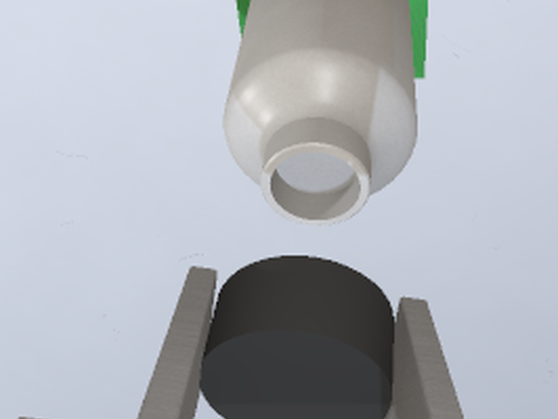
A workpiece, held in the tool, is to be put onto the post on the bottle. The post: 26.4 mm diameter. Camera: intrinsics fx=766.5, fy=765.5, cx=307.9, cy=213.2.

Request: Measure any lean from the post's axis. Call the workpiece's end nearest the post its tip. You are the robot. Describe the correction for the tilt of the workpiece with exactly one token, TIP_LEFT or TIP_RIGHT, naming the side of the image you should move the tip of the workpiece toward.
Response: TIP_LEFT
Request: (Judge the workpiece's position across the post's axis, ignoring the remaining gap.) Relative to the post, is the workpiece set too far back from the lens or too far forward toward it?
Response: Too far forward toward the lens, 13.6 mm.
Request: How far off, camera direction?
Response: 13.6 mm too close to the camera.
